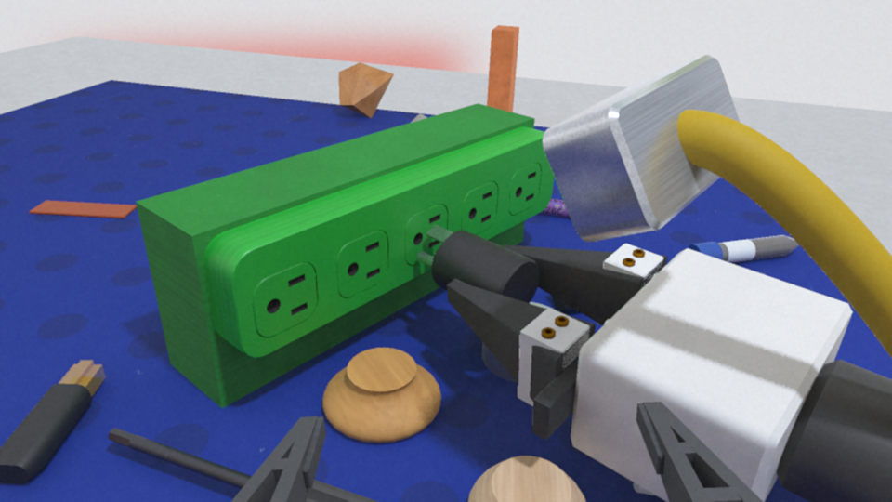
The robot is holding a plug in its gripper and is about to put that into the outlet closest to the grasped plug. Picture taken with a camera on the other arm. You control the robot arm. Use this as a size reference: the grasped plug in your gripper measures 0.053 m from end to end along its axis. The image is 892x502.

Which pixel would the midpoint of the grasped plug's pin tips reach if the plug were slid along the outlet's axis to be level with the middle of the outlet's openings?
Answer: (423, 244)
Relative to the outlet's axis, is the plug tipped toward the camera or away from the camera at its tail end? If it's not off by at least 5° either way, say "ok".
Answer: ok
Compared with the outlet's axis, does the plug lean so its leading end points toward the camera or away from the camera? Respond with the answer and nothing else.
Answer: Away
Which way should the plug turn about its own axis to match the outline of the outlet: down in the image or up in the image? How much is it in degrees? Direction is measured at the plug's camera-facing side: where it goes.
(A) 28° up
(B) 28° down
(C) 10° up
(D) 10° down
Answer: A
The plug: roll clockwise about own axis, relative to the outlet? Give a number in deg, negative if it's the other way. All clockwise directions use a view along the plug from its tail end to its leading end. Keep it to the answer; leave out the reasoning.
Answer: -28
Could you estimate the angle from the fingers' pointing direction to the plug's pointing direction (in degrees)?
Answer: 3°
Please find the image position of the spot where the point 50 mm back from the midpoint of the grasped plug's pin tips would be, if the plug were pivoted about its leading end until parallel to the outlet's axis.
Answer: (517, 287)
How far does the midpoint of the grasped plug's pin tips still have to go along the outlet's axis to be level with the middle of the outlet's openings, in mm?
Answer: 3 mm
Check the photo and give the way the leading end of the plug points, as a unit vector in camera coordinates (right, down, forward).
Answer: [-0.71, -0.34, 0.61]
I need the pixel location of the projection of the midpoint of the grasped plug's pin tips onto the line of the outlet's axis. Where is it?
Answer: (431, 236)
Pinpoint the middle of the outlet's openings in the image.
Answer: (427, 234)
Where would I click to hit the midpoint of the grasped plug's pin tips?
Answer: (427, 246)
